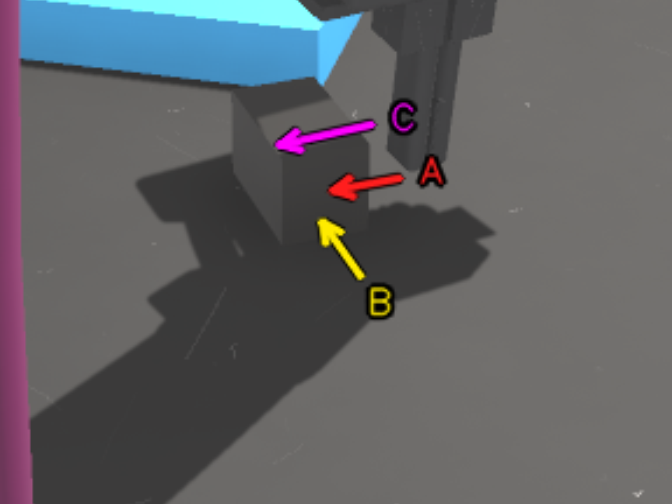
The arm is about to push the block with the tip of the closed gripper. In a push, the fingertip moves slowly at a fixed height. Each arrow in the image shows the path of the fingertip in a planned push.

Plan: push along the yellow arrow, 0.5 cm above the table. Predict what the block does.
It slides along with almost no turn.
